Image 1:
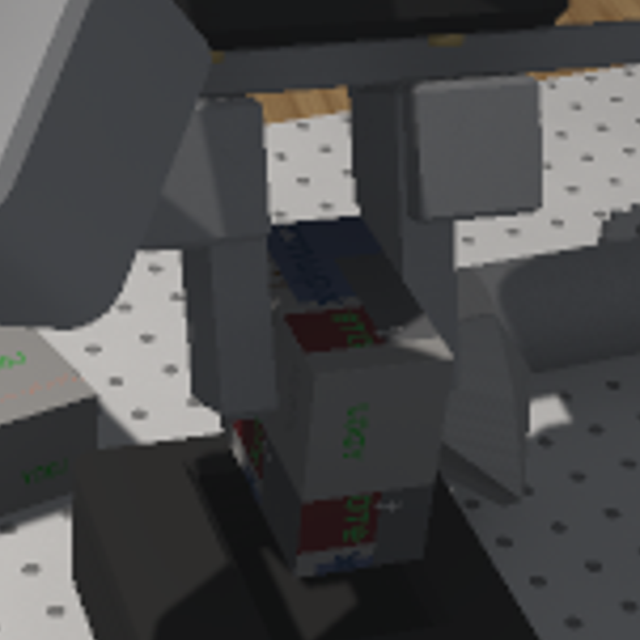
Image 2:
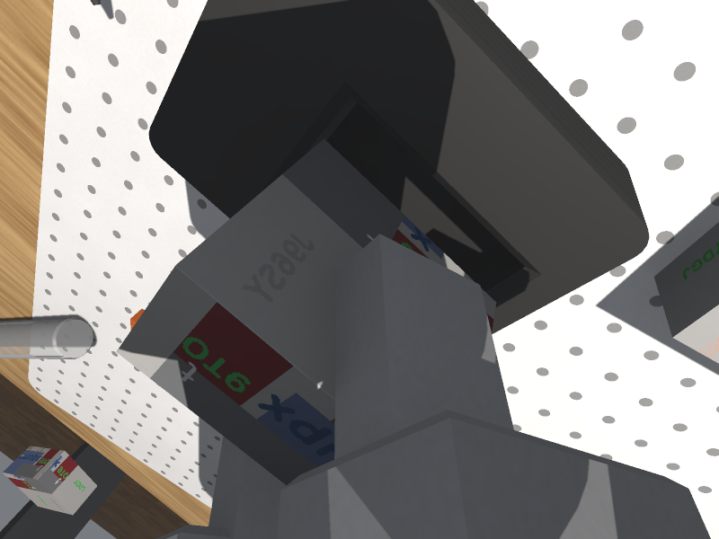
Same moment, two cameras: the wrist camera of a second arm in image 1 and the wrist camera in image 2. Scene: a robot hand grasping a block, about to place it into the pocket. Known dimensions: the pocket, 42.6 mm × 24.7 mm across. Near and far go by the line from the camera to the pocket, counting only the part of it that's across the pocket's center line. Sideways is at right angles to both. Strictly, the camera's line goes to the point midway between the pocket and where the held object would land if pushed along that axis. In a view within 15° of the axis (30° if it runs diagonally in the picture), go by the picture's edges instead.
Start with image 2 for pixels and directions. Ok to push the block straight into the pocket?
Yes. It's lined up and straight, so guide it straight in.

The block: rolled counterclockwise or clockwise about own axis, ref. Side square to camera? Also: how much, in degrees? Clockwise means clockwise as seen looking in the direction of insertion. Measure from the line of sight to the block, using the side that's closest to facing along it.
clockwise, 16.3 degrees
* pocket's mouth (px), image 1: (312, 538)
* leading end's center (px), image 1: (317, 489)
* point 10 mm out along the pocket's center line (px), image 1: (317, 487)
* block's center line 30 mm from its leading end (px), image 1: (335, 321)
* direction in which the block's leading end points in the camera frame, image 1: [-0.08, 0.74, 0.67]
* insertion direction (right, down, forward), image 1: [-0.08, 0.74, 0.67]
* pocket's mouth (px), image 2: (392, 230)
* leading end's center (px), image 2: (374, 256)
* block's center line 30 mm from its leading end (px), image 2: (298, 390)
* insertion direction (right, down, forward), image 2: [0.33, -0.54, 0.77]
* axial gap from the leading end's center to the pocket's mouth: 10.1 mm
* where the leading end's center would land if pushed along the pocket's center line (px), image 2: (390, 228)
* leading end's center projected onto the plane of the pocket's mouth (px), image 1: (312, 541)
